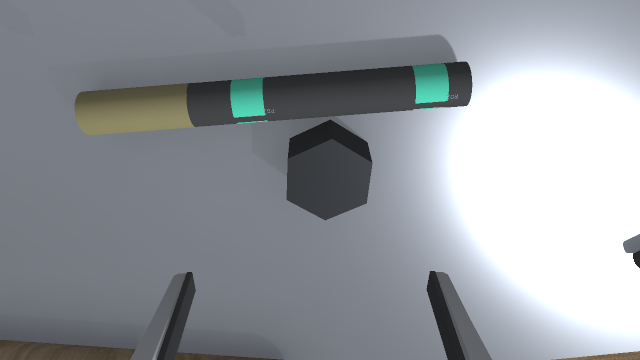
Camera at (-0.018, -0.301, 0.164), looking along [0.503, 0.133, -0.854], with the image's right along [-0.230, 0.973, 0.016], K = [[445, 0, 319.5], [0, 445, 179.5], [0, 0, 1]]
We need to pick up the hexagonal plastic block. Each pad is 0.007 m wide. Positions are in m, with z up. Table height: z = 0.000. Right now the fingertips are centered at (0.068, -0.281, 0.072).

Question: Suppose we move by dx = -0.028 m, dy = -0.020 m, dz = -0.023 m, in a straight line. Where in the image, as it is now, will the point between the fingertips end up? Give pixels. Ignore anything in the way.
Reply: (263, 140)

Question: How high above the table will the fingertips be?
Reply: 0.049 m

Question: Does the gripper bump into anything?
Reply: No.
